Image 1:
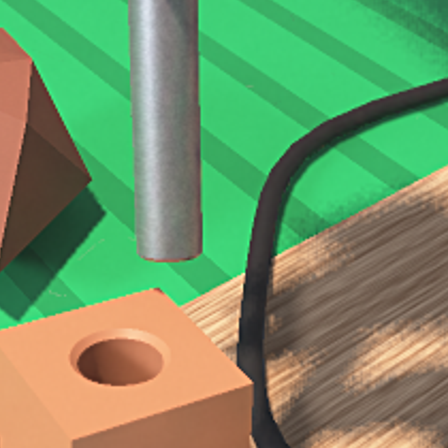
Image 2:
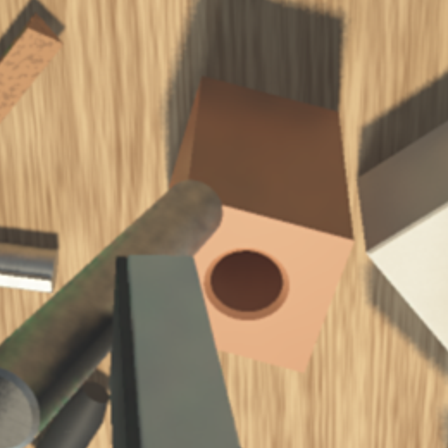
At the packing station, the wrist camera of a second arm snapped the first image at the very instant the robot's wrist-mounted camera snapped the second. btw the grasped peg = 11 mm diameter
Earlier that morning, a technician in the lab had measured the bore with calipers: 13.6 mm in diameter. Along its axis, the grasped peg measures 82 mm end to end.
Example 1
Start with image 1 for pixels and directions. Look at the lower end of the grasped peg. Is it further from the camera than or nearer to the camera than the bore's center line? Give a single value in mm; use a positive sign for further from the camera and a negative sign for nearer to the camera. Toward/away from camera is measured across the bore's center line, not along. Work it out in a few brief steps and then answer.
Image 1: tip at (169, 255), bore at (120, 356)
Image 2: tip at (193, 209), bore at (246, 284)
Let g be the gap along the axis, d the offset away from image 1's camera, and s the offset to the right in image 1
s ≈ 8.2 mm
In image 1 it looks 16.6 mm out along the axis: 0.82 g + 0.57 d - 0.01 s = 16.6
In image 2 it looks -12.8 mm out along the axis: 0.53 g - 0.56 d - 0.64 s = -12.8
Solving: g = 6.6 mm, d = 19.7 mm
So: 19.7
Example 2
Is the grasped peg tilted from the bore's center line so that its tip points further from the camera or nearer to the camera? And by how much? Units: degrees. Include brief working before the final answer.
If it were straight, the grasped peg would be seen about 59° from end-on
It's seen about 76° from end-on
Its tail end leans 76 - 59 = 17° further from the camera, so its tip points nearer to the camera
So: nearer, 17°
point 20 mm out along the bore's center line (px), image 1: (117, 245)
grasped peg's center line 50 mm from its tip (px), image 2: (92, 312)
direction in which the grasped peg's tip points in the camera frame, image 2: [0.37, -0.23, 0.90]
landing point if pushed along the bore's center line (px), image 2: (195, 191)
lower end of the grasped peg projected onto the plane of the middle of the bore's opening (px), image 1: (169, 289)
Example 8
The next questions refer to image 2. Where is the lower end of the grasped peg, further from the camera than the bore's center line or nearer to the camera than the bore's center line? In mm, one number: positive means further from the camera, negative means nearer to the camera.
-18.8
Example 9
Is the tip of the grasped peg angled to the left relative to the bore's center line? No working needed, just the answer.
no
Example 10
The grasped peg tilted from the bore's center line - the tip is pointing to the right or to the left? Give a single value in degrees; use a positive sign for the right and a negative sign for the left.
14
